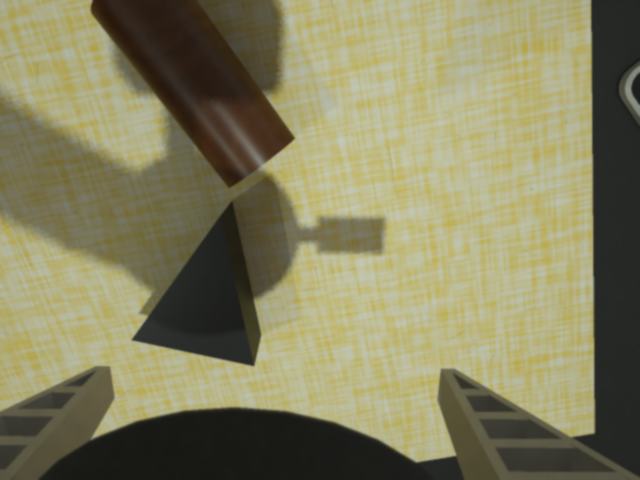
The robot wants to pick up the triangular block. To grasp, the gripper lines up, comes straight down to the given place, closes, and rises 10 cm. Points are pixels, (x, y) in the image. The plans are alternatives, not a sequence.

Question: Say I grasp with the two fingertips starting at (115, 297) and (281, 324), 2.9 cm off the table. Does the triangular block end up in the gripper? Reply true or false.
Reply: true

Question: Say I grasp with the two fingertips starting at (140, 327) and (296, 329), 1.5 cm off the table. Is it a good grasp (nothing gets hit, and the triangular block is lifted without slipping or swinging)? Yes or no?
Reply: Yes

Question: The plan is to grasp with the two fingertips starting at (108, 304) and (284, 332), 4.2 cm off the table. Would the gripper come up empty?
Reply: Yes.

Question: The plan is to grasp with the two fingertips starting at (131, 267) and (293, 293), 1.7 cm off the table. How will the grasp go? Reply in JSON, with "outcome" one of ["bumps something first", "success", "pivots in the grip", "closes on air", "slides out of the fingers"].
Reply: {"outcome": "success"}

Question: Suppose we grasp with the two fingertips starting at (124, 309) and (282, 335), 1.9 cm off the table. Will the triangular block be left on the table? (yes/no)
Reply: no

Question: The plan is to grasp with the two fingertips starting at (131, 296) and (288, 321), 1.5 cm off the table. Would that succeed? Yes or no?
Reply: Yes
